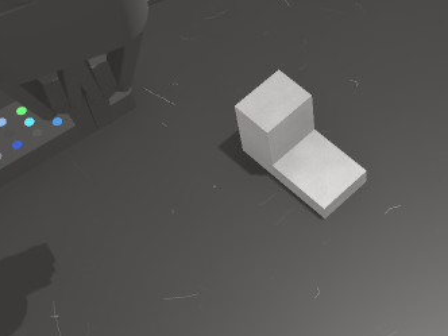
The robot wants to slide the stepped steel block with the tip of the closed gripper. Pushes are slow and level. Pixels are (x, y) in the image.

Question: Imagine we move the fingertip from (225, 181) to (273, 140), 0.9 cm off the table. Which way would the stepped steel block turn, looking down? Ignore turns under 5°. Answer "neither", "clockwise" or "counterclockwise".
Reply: clockwise
